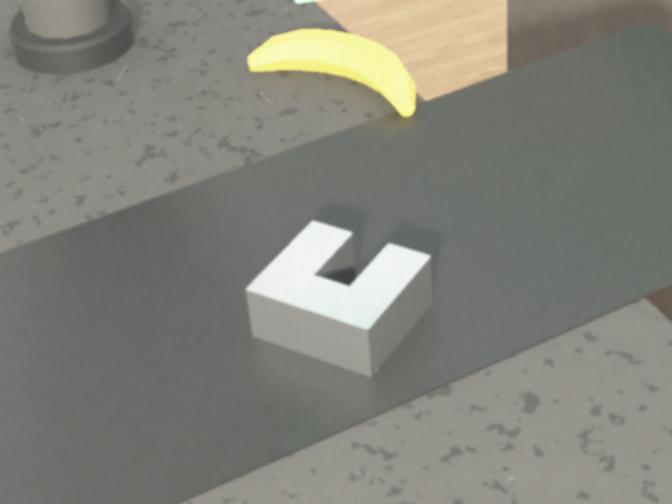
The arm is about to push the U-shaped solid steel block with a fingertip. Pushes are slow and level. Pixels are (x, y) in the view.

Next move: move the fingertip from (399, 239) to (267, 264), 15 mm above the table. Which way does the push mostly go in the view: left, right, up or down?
left

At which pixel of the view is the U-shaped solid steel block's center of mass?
(338, 299)

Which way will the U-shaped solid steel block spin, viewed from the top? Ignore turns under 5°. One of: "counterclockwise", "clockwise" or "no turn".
counterclockwise
